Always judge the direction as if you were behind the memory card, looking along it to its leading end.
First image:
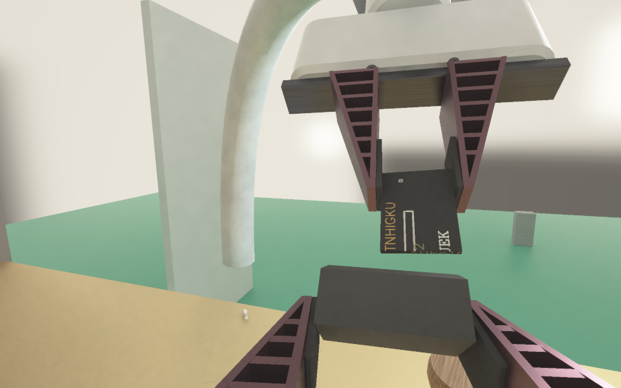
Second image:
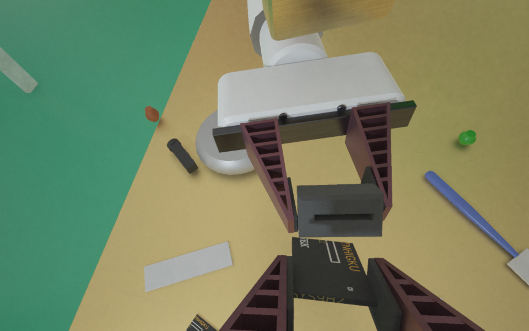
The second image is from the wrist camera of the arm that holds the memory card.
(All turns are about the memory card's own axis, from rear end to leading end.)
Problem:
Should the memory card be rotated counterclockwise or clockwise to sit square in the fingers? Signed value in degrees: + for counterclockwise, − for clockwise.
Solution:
5

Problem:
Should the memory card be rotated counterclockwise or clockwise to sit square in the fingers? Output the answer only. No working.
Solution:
counterclockwise
